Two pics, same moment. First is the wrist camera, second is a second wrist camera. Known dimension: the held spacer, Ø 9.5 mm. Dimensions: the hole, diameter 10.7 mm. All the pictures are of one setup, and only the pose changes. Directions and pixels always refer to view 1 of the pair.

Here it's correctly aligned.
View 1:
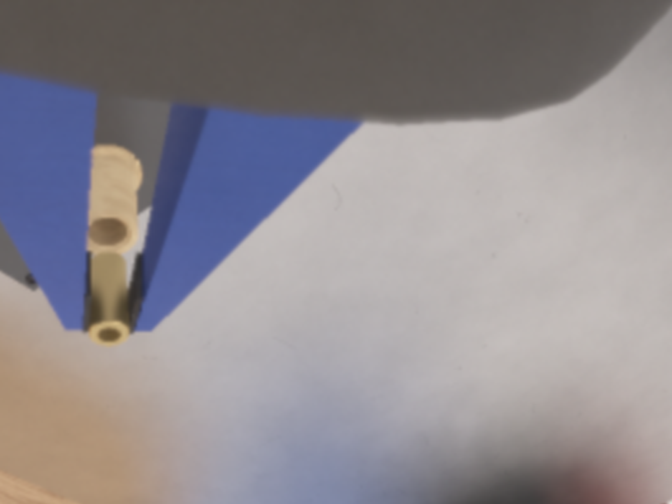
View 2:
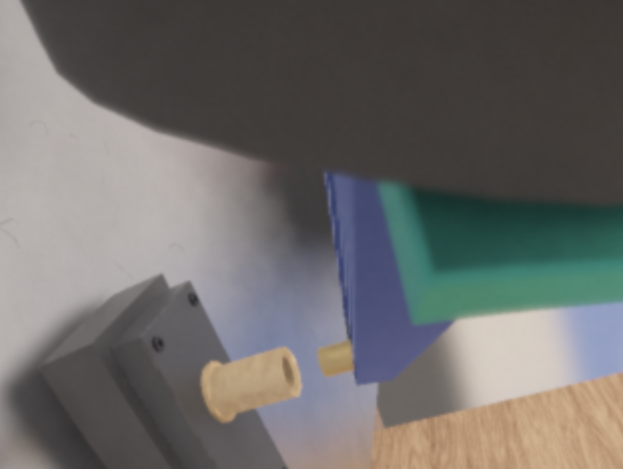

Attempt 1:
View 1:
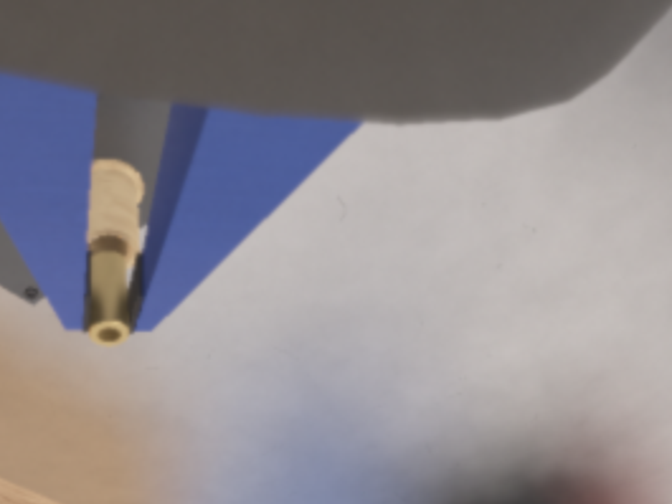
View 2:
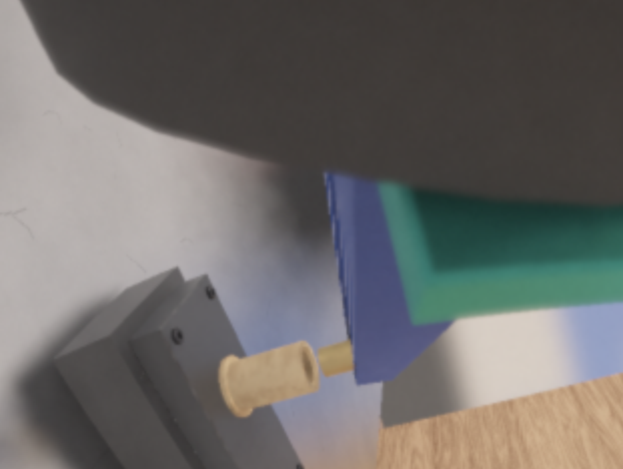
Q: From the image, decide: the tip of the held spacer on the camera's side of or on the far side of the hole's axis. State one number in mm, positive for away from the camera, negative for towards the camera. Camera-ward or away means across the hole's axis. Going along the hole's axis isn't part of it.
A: -0.1

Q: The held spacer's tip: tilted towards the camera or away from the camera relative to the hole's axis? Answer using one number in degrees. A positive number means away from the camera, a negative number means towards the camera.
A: 0

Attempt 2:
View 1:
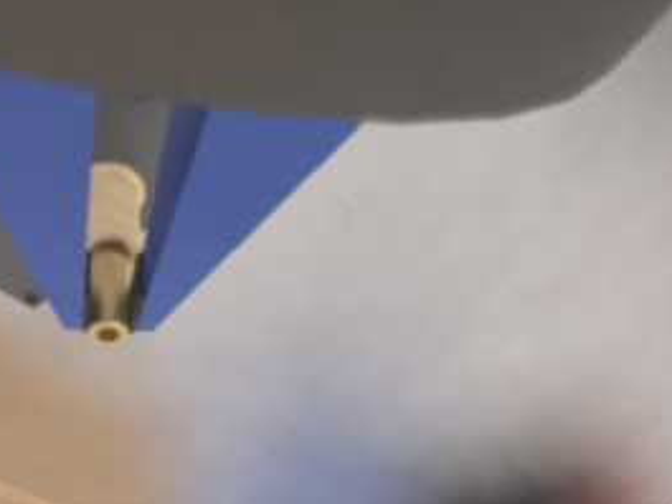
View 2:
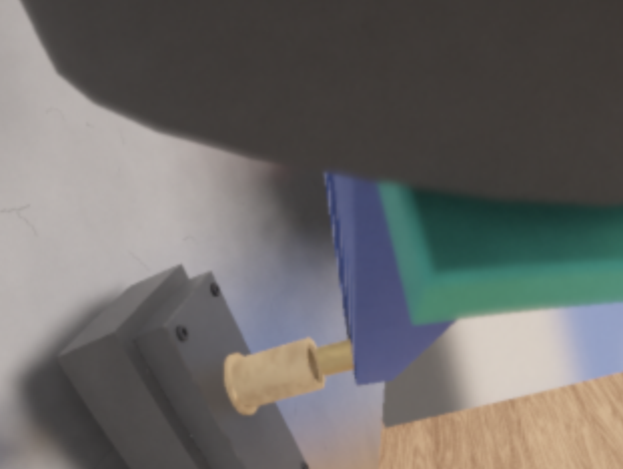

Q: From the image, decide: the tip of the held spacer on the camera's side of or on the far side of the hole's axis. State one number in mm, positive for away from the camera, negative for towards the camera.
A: 0.1

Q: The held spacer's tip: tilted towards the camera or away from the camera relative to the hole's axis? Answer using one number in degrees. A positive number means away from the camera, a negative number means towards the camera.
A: 0

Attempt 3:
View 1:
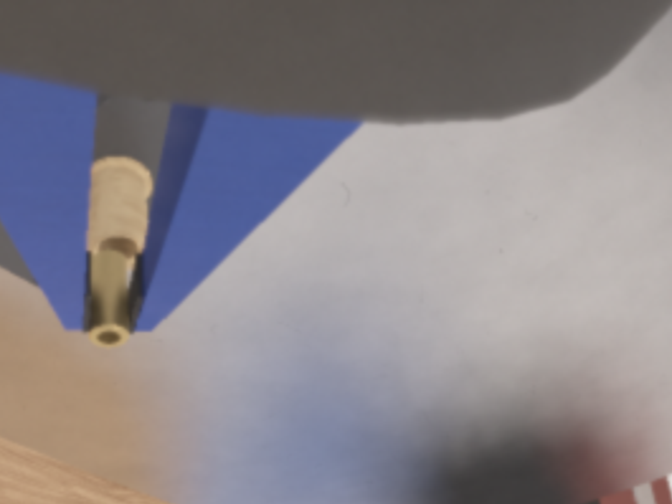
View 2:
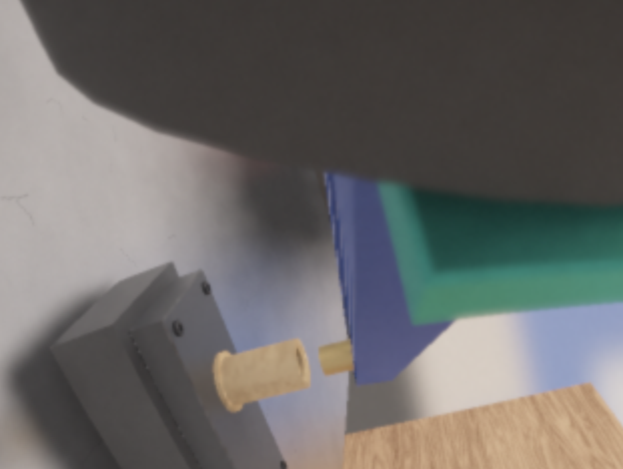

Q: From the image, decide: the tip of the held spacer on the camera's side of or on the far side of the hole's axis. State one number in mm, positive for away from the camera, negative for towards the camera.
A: -5.2

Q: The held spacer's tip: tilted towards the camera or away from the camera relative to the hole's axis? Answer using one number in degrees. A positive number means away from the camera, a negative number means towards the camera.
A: 0

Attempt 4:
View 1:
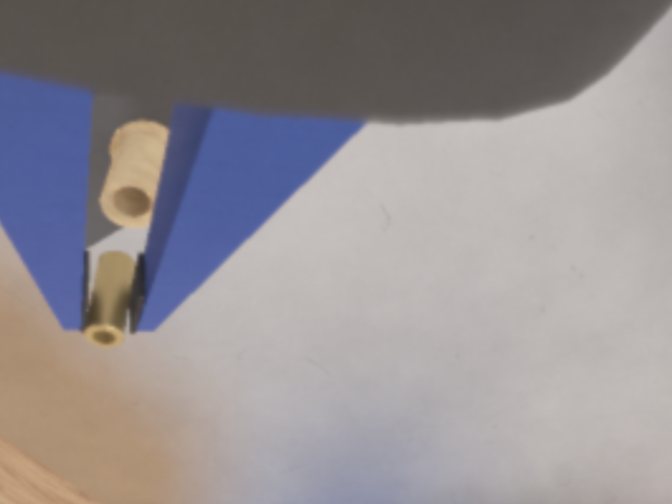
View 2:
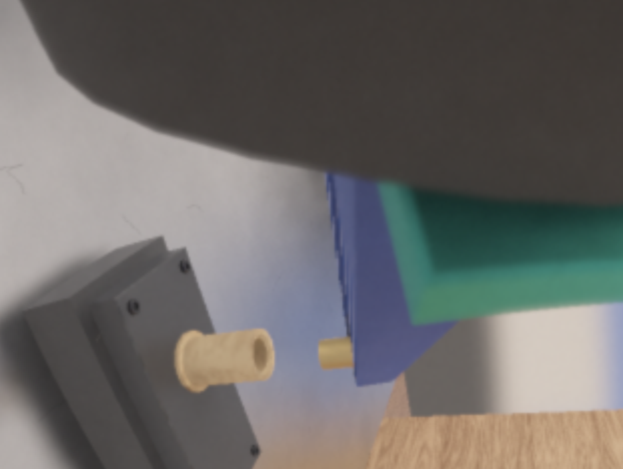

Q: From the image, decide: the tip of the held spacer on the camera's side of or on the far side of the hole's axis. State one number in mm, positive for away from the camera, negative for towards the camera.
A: 4.5

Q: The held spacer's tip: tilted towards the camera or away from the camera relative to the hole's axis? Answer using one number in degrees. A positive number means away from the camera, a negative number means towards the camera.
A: -6

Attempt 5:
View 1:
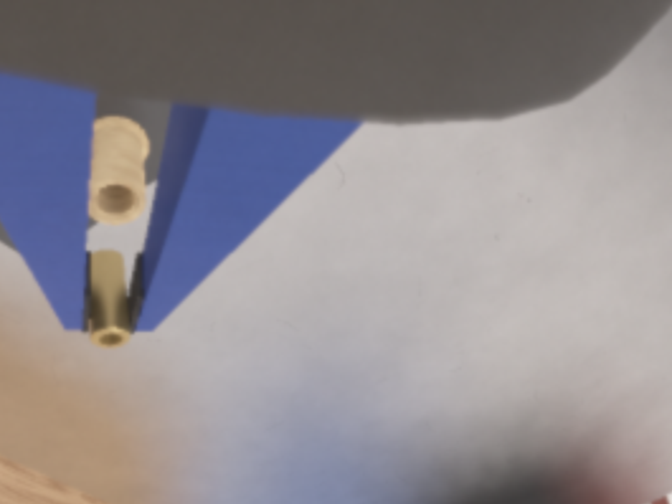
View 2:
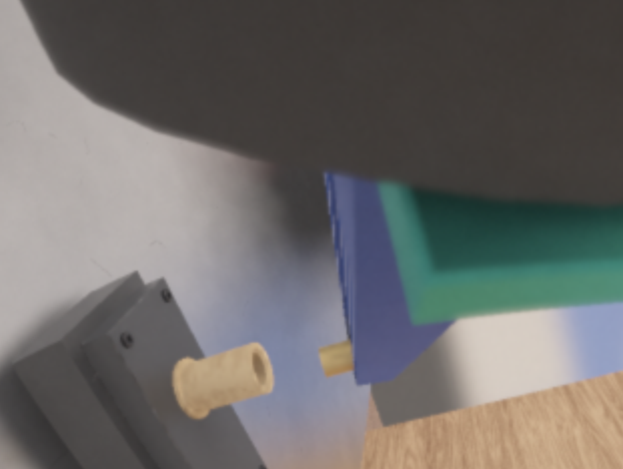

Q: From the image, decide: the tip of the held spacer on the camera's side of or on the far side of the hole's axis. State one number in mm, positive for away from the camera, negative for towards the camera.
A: 2.8

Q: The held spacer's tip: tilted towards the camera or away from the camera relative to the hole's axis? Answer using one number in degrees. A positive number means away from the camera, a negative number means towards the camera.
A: -9
